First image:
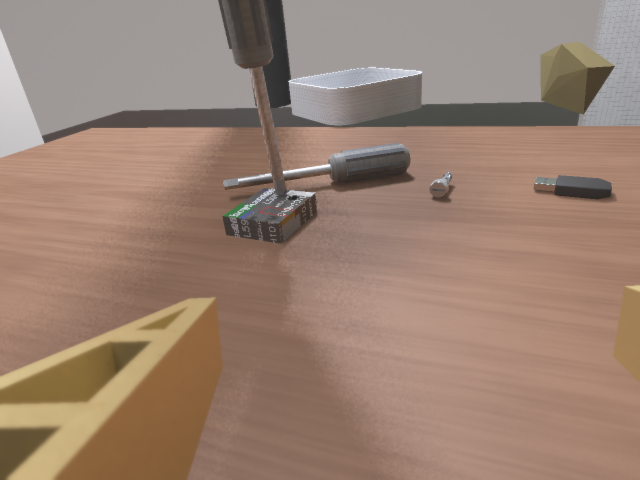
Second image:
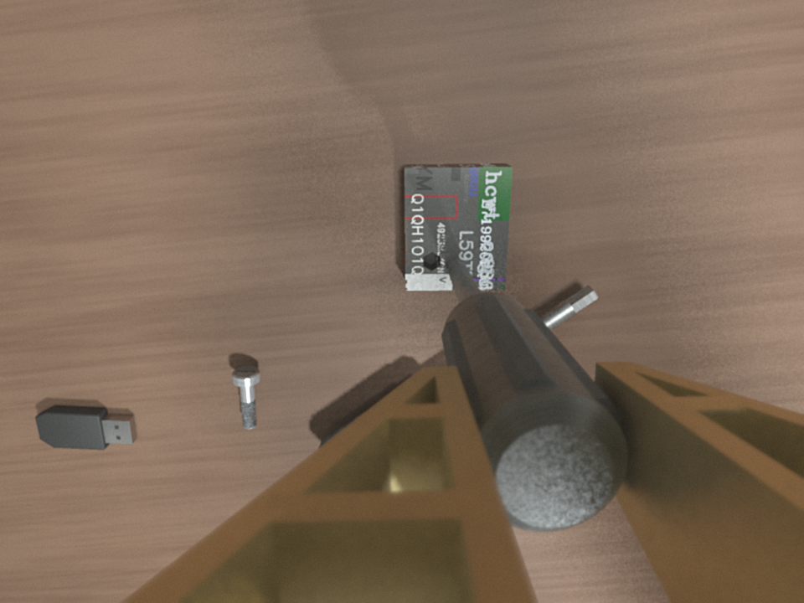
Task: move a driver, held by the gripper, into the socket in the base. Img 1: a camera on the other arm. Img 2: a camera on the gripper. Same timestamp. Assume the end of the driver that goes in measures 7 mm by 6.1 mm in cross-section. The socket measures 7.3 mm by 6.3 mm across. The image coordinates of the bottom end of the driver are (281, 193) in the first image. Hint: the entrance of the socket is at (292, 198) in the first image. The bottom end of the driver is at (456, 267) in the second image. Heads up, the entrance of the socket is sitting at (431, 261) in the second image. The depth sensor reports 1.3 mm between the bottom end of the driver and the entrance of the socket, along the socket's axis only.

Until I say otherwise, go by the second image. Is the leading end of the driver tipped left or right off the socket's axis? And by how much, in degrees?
2° left
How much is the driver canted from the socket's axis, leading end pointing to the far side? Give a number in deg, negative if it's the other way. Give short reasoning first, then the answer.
If it were straight, the driver would be seen about 17° from end-on
It's seen about 13° from end-on
Its tail end leans 17 - 13 = 4° to the near side, so its leading end points to the far side
Answer: 4
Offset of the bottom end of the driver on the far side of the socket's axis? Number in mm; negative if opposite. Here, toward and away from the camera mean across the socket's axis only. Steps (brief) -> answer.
The second image: leading end at (456, 267), socket at (431, 261)
The first image: leading end at (281, 193), socket at (292, 198)
Let g be the gap along the axis, d the offset away from the second image's camera, and s the offset to the right in the second image
s ≈ 8.3 mm
In the second image it looks 3.4 mm out along the axis: 0.28 g + 0.96 d - 0.07 s = 3.4
In the first image it looks 3.6 mm out along the axis: 0.93 g + 0.35 d + 0.12 s = 3.6
Solving: g = 1.4 mm, d = 3.7 mm
Answer: 3.7
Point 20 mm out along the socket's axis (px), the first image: (288, 166)
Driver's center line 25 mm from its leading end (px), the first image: (273, 155)
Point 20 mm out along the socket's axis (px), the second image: (433, 278)
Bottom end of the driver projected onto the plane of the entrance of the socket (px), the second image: (455, 266)
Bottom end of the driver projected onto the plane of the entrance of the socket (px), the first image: (281, 195)
